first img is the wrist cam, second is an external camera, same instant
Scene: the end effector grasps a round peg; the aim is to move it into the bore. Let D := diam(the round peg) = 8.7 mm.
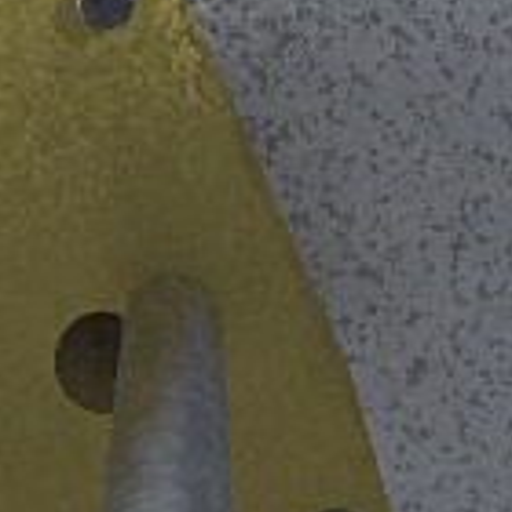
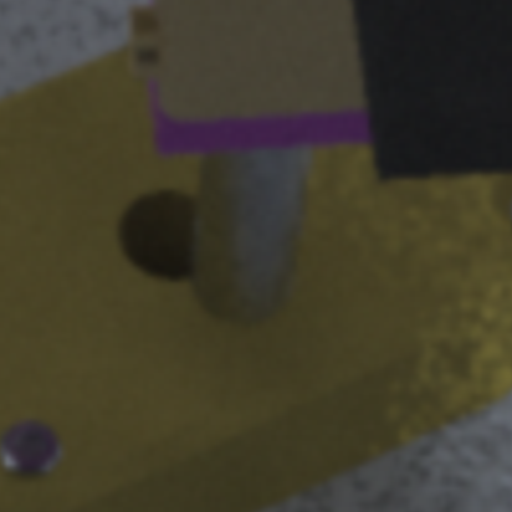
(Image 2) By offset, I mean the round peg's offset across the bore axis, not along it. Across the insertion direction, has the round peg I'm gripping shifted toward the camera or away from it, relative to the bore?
It has shifted toward the camera.

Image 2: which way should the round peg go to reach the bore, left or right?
left

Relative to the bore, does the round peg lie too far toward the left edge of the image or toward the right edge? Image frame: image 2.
It lies too far toward the right edge.

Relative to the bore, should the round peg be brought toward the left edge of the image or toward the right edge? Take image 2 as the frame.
It should be brought toward the left edge.

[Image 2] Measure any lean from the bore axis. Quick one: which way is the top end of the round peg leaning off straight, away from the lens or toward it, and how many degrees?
Toward the lens, 2°

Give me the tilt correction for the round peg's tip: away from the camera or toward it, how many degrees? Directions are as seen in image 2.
Toward the camera, 2°

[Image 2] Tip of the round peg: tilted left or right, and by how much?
Right by 5°

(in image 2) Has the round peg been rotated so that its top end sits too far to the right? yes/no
no

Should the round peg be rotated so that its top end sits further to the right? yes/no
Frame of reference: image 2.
yes
